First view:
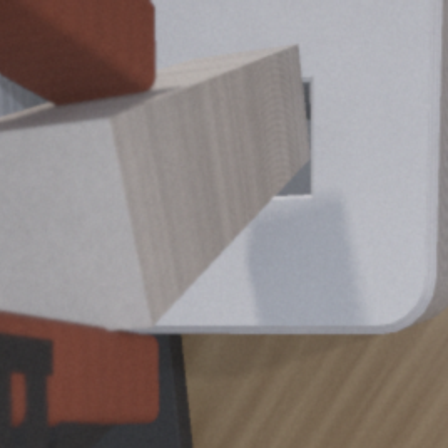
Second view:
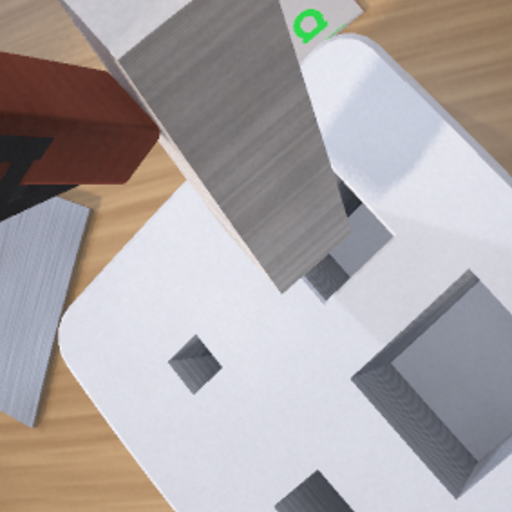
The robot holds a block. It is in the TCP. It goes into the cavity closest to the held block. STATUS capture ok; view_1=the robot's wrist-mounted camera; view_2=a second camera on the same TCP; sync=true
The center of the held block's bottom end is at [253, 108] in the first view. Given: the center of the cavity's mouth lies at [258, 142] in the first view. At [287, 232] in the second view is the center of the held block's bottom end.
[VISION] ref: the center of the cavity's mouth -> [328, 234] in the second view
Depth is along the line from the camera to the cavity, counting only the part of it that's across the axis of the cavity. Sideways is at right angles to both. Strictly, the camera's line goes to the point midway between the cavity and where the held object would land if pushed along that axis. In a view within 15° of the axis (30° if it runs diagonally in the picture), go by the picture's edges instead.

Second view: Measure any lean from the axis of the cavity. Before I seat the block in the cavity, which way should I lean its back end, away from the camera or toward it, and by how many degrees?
Away from the camera, by 5 degrees.

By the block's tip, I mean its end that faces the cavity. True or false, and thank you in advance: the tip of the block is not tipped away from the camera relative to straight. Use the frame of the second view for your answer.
False
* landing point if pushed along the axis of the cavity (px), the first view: [274, 119]
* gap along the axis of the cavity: 11 mm
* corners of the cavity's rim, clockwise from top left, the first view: [208, 90], [309, 80], [309, 194], [211, 199]
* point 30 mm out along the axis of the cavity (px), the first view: [190, 112]
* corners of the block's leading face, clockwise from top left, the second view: [224, 230], [292, 172], [352, 233], [281, 294]
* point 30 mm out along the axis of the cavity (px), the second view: [272, 220]

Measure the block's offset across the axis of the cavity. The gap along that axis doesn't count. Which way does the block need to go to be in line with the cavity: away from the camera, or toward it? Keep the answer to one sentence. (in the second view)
It needs to go toward the camera.
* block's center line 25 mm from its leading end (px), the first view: [211, 133]

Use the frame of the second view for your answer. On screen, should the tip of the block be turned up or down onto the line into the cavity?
up

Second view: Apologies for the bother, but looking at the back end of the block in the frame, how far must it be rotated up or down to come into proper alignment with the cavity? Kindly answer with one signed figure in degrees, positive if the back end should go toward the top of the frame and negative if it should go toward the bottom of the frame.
-17°
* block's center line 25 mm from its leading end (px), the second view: [258, 177]
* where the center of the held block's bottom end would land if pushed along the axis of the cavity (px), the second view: [306, 236]

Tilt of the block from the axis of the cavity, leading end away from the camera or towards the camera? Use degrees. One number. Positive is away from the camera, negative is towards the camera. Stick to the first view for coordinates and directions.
+12

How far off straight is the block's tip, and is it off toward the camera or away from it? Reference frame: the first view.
12°, away from the camera
